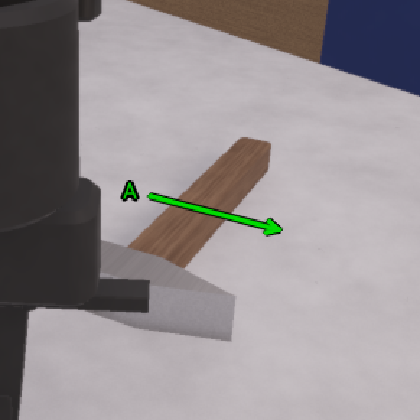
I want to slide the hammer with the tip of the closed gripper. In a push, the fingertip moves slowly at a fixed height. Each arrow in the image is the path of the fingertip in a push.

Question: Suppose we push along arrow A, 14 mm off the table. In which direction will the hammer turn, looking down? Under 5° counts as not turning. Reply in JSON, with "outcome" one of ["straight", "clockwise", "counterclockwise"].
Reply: {"outcome": "clockwise"}
